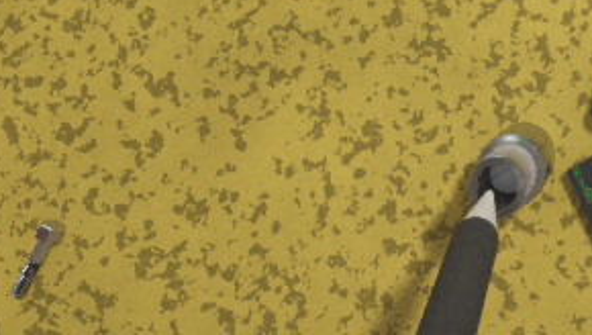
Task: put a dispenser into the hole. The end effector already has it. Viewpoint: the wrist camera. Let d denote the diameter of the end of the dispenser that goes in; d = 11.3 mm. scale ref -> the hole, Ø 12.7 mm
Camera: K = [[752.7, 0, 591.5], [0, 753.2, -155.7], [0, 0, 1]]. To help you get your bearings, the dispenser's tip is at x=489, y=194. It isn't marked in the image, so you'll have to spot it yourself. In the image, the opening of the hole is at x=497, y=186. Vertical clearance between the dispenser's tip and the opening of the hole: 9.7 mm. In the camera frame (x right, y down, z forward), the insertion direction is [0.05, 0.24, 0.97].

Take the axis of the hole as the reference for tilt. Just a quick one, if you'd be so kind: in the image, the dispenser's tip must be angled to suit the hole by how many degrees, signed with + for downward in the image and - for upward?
+15°
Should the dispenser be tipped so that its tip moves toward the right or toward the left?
Its tip should move toward the right.
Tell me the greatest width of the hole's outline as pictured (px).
46
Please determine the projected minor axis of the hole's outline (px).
41
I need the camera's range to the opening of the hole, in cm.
25.0 cm
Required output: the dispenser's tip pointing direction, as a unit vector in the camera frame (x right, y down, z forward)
[0.02, -0.03, 1.00]
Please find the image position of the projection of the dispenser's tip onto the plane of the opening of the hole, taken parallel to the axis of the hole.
x=495, y=187
